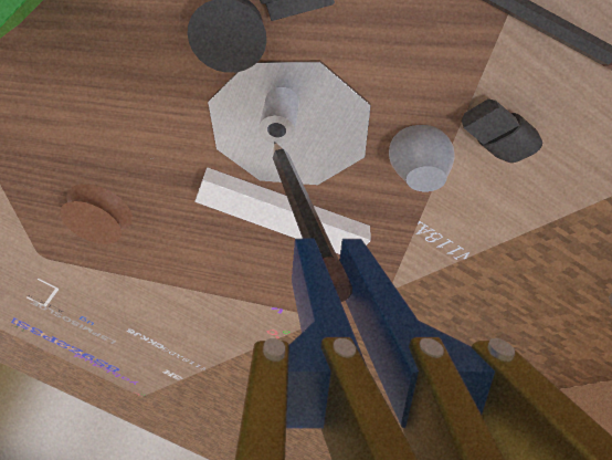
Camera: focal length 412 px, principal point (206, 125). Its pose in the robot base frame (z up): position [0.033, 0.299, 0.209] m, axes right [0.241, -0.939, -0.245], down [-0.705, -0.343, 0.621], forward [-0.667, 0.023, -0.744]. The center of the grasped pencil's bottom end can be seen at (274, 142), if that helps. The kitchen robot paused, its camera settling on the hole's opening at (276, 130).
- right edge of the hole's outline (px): (286, 132)
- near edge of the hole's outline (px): (278, 122)
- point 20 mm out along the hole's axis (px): (272, 154)
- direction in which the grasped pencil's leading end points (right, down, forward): [0.00, -0.33, 0.94]
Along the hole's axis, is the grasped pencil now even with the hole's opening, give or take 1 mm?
yes
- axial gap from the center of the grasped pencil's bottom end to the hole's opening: 0.3 mm
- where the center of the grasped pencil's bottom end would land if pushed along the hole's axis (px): (274, 141)
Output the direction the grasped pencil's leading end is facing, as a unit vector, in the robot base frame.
[-0.40, 0.13, -0.91]
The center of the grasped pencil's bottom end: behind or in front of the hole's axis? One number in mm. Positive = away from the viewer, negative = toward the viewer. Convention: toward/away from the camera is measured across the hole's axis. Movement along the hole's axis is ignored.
8.8
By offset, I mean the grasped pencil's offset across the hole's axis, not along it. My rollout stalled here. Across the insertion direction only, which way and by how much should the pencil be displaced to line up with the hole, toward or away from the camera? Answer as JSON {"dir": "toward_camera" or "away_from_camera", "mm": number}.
{"dir": "toward_camera", "mm": 8.8}
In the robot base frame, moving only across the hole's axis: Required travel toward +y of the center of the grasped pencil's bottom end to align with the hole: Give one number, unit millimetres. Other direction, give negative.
2.1
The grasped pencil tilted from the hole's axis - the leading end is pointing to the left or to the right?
left
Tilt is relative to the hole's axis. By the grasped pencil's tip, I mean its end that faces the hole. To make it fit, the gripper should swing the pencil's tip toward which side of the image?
Right
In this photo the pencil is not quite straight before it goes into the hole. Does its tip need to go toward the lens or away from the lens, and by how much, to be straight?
Toward the lens, 22°
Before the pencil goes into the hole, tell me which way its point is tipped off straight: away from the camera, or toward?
Away
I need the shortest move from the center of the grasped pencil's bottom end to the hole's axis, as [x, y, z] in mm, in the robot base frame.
[8.5, 2.1, 0.0]
